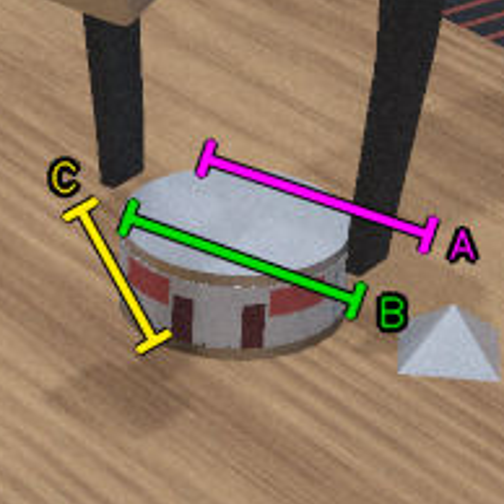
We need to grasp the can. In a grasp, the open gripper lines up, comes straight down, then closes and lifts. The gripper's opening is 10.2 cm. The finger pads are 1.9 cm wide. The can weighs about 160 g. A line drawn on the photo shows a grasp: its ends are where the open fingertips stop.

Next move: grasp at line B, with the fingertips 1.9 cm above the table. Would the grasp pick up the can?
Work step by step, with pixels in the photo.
Open fingertips: (128, 217) and (355, 300)
Way in: clear.
The fingers overlap it by 1.6 cm from their tips.
Width at the pads: 8.4 cm
Once gripped, the pads press on it head-on.
Weight: about 160 g
Center of mass: (234, 261), 0.1 cm horizontally from the middle of where it's gripped
The pads can hold that.
Answer: Yes.
